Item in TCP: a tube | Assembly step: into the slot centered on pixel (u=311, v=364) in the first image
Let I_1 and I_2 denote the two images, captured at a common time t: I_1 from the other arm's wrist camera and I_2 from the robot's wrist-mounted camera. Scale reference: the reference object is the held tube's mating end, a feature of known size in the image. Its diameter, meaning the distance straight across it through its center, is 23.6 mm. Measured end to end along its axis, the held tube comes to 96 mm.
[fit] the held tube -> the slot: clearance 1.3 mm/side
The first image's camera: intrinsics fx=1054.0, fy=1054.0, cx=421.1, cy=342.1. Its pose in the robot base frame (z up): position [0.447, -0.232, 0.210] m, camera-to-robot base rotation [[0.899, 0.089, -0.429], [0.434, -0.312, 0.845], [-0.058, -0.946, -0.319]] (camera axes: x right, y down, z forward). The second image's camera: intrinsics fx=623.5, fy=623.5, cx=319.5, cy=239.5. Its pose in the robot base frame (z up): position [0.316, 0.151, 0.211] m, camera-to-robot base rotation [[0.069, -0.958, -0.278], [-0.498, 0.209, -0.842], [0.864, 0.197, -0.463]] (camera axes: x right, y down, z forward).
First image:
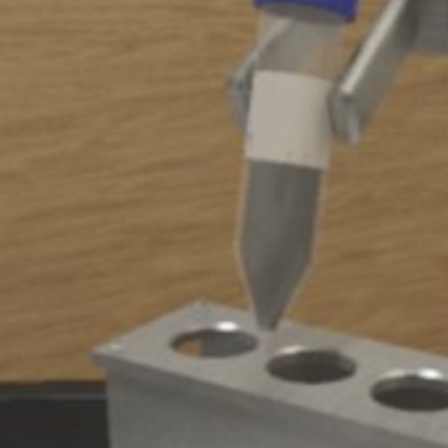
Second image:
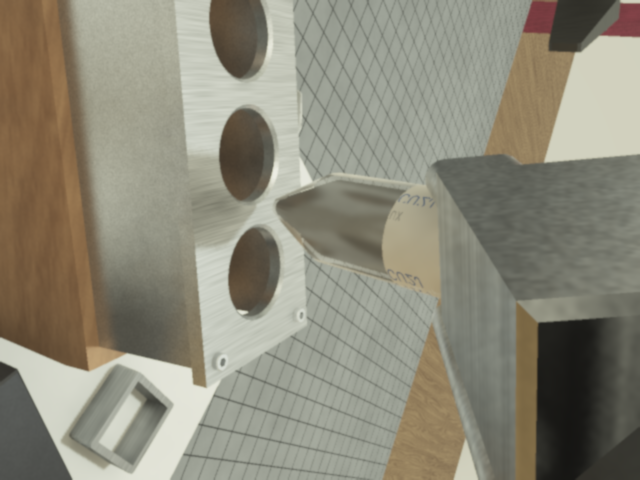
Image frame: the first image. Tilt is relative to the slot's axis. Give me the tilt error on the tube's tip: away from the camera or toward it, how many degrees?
Toward the camera, 15°

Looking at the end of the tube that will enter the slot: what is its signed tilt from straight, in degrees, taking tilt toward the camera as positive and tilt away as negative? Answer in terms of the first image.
15°

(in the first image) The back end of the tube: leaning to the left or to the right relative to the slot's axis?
right

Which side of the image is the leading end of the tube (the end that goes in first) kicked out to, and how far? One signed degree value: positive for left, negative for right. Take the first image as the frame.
6°

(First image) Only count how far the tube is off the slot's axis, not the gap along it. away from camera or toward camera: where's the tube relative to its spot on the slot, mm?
away from camera, 6.3 mm

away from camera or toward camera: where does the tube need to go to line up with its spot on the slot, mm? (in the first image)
toward camera, 6.3 mm
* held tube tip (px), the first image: [266, 330]
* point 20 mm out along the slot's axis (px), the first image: [312, 298]
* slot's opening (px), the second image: [251, 155]
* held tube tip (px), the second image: [280, 206]
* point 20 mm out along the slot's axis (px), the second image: [312, 156]
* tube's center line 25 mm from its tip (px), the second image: [344, 220]
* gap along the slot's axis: 7.9 mm
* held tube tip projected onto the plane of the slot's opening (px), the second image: [257, 205]
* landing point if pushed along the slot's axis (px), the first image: [266, 355]
